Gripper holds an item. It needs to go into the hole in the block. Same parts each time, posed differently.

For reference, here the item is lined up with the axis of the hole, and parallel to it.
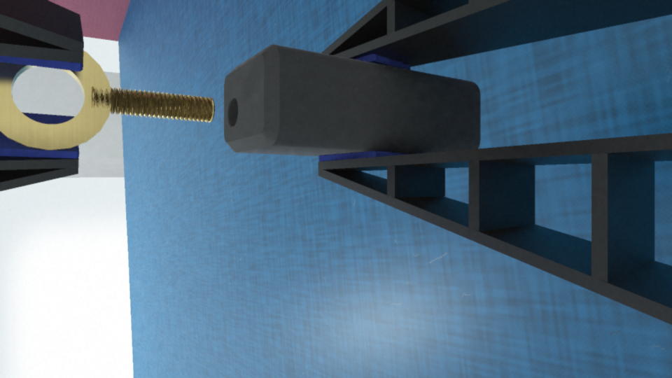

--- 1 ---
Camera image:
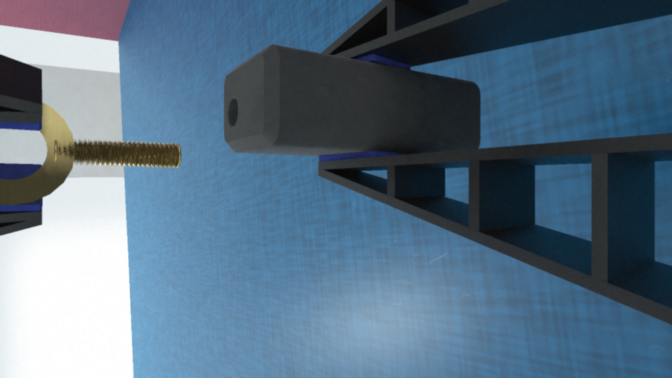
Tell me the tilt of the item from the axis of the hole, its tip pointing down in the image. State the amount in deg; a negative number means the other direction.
0
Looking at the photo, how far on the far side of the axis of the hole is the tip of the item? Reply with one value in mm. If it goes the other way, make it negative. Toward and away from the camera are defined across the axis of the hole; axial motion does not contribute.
3.4
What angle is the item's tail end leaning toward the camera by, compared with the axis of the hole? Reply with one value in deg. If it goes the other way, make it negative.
0

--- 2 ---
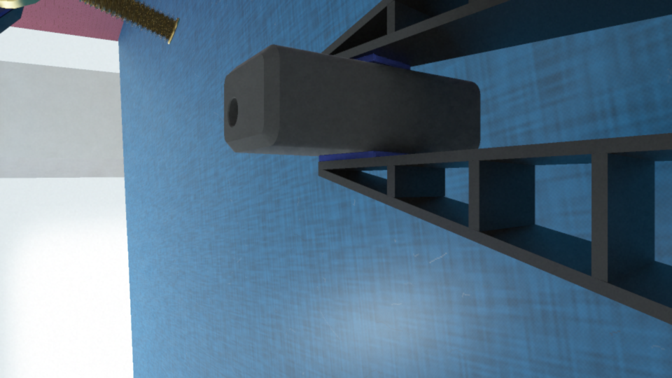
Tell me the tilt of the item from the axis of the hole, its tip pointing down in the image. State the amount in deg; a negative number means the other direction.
18
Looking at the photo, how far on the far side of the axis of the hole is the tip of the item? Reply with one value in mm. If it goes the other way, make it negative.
-5.7
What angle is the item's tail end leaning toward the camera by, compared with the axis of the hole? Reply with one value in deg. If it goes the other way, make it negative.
-9
